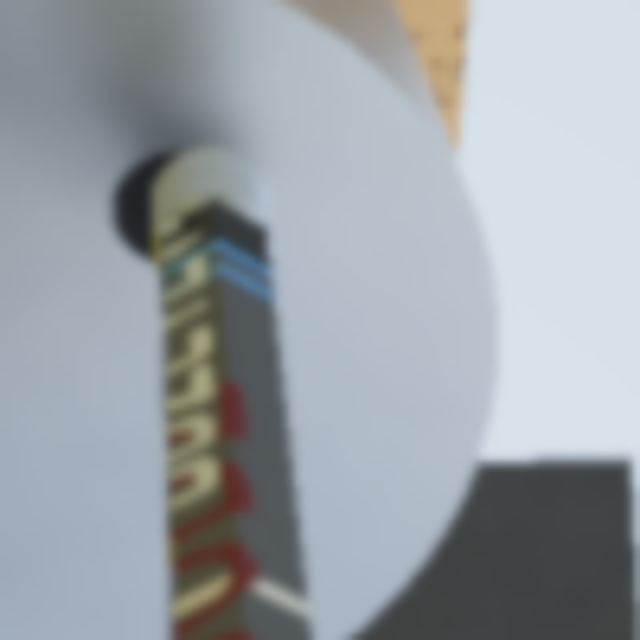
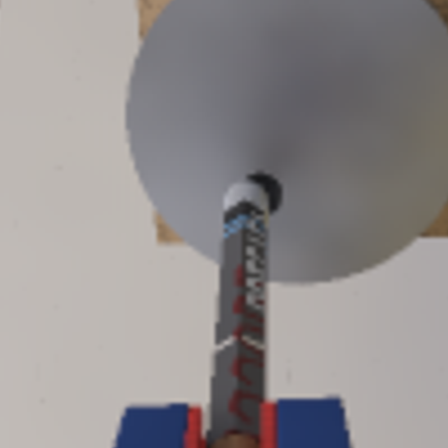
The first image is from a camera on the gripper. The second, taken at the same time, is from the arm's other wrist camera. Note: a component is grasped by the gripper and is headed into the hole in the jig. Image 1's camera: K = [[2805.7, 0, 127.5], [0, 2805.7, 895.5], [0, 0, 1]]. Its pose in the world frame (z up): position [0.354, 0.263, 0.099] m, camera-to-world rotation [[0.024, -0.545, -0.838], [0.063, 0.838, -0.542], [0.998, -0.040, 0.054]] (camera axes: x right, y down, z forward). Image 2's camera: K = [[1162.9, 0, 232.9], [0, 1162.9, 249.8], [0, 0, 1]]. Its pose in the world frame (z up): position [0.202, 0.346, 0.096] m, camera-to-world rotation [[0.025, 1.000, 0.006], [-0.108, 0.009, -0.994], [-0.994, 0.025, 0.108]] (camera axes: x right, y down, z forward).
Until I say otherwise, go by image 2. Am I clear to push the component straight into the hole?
Not yet. Swing the component's tail end 5° to the left and 3° nearer to the camera, pivoting on its leading end. Shift the component 2.7 mm to the right and 1.9 mm nearer to the camera. Then push it straight in.
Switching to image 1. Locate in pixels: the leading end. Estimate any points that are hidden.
(209, 200)
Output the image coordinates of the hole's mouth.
(170, 209)
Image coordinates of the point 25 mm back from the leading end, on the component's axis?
(218, 320)
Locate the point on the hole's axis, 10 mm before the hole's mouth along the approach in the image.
(180, 263)
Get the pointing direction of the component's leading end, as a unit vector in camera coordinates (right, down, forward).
[0.00, -0.56, 0.83]
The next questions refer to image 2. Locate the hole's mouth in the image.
(260, 194)
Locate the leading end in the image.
(246, 200)
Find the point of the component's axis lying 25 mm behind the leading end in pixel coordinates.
(244, 243)
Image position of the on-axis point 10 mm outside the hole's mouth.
(256, 208)
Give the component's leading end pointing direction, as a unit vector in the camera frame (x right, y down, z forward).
[0.02, -0.39, 0.92]
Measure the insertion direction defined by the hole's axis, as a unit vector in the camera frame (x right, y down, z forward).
[0.09, -0.33, 0.94]
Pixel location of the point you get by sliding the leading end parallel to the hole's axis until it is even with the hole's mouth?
(246, 199)
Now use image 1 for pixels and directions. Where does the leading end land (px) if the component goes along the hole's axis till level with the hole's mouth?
(209, 197)
